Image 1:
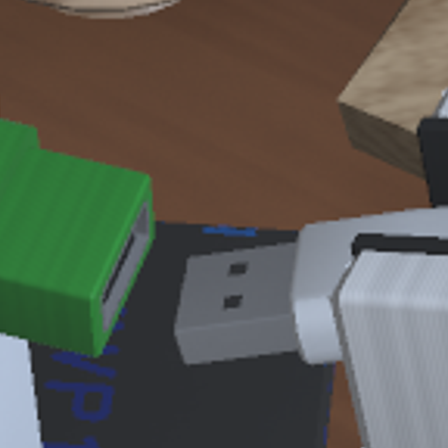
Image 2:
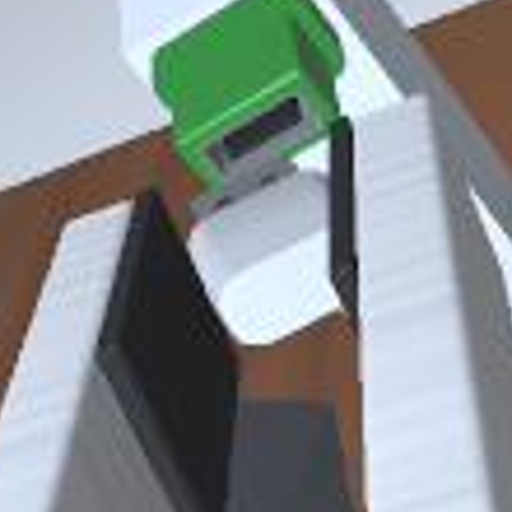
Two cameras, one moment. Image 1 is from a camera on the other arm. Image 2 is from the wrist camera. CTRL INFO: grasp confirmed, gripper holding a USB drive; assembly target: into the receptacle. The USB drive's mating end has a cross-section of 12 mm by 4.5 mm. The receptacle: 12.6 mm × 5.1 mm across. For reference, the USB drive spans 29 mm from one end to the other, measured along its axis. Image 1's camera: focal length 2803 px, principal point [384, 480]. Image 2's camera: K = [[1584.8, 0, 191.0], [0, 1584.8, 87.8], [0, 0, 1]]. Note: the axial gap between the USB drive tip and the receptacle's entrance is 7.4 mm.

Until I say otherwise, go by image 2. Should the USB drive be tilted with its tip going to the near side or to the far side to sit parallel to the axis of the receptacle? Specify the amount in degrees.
Near side, 20°
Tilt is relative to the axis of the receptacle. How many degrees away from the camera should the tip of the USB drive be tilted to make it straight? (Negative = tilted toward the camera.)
-20°
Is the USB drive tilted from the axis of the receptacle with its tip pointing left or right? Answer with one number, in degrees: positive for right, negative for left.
-8
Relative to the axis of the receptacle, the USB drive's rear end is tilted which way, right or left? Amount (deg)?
Right, 8°
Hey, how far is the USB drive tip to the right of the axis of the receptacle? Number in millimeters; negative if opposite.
-3
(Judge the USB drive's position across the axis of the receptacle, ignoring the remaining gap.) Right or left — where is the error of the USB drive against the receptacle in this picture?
Left
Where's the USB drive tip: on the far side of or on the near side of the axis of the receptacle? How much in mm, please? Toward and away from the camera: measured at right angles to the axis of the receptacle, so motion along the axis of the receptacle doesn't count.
Far side, 2 mm
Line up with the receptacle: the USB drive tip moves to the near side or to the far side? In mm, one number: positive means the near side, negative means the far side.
+2
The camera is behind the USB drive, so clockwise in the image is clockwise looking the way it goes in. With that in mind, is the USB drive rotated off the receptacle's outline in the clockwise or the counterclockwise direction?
It's rotated off in the clockwise direction.
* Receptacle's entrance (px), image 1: [125, 266]
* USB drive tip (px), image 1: [185, 310]
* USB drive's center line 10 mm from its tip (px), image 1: [283, 297]
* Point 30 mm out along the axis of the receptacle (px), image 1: [413, 336]
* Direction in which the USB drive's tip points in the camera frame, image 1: [-0.97, 0.12, 0.19]
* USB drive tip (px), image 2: [246, 193]
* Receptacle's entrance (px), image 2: [260, 137]
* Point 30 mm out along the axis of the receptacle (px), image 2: [291, 314]
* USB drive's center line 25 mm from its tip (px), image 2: [291, 268]
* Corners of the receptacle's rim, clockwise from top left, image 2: [201, 149], [295, 93], [319, 124], [226, 178]
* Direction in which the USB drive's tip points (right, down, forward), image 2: [-0.14, -0.22, 0.97]
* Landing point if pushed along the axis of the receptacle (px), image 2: [239, 154]
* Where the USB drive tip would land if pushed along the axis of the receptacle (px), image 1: [115, 293]
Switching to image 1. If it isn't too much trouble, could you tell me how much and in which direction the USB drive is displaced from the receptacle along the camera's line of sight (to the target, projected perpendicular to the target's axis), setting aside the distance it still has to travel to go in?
1 mm toward the camera
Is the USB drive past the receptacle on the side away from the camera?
No
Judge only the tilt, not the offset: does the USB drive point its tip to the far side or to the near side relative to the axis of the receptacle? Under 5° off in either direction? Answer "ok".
ok
